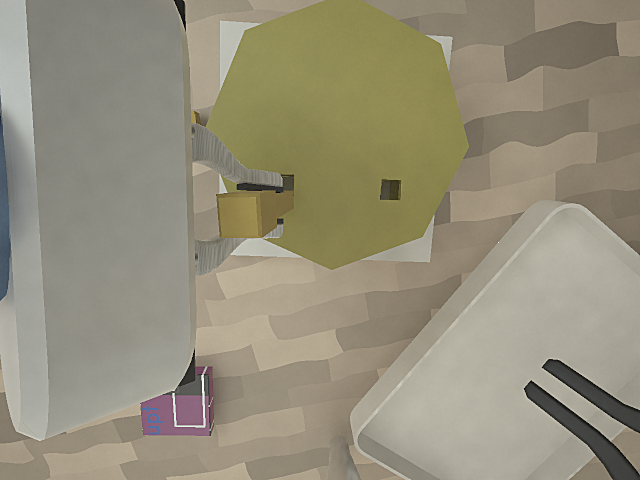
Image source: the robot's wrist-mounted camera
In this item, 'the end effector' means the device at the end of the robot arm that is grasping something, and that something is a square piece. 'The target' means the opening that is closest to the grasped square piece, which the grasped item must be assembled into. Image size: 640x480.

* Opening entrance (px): (283, 184)
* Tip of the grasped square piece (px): (284, 199)
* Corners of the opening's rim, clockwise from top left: (273, 173), (294, 174), (293, 195), (273, 194)
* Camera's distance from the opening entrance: 17.2 cm
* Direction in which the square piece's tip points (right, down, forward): [0.09, -0.21, 0.97]
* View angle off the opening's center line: 3.4°
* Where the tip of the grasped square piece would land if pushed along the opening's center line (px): (284, 199)
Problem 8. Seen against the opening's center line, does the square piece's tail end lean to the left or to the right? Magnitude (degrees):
7.3° left
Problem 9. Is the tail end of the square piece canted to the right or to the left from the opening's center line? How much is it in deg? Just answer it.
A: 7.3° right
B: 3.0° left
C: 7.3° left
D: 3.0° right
C
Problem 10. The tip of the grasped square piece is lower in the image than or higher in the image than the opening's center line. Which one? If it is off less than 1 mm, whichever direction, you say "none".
Lower
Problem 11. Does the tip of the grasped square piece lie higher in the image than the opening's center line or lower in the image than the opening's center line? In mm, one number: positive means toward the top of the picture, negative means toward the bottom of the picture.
-7.5
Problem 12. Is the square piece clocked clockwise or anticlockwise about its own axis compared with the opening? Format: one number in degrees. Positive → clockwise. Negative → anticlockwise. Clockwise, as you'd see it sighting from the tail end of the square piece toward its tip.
-3.9
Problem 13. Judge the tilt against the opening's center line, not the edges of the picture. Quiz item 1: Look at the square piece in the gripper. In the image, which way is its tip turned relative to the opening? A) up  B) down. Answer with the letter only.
A
